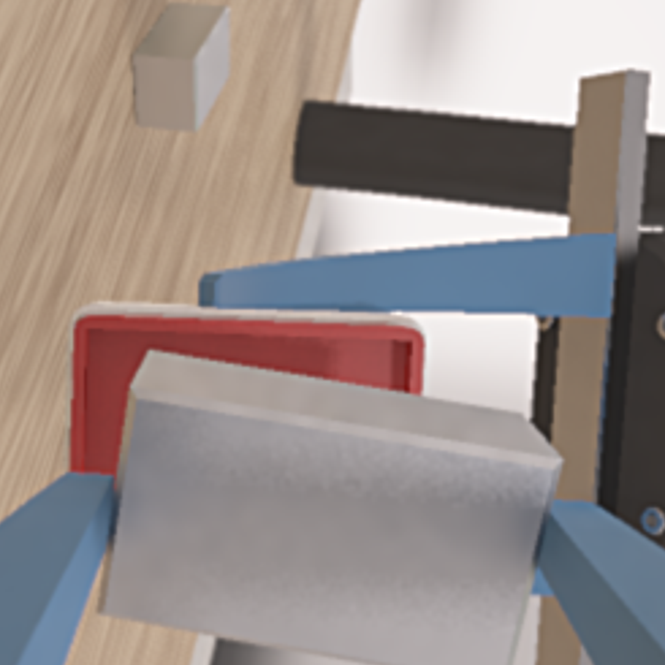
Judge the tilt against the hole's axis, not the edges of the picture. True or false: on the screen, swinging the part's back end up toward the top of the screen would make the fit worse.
False
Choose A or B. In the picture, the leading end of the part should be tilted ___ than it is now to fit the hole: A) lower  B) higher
A
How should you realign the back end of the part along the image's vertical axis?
Tilt it up
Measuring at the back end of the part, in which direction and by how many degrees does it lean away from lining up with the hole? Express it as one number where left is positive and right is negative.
+4°
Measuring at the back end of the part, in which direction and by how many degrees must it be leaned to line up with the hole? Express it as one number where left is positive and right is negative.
-4°
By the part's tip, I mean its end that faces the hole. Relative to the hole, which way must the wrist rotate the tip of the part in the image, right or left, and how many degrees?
Left, 4 degrees
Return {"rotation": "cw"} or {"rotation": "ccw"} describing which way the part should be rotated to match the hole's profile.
{"rotation": "ccw"}
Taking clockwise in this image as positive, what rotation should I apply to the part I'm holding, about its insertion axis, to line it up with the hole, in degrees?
-7°
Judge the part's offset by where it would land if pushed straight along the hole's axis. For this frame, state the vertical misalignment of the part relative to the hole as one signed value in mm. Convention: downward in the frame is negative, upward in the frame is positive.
-1.7 mm
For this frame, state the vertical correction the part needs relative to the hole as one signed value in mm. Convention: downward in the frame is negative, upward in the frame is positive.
+1.7 mm
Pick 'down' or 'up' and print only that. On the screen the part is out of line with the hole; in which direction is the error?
down
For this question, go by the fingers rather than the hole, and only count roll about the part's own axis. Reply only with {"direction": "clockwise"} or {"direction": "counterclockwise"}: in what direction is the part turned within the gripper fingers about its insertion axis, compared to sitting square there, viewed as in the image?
{"direction": "clockwise"}
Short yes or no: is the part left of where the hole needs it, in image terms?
No
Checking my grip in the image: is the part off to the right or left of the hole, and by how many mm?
Right, 7.0 mm
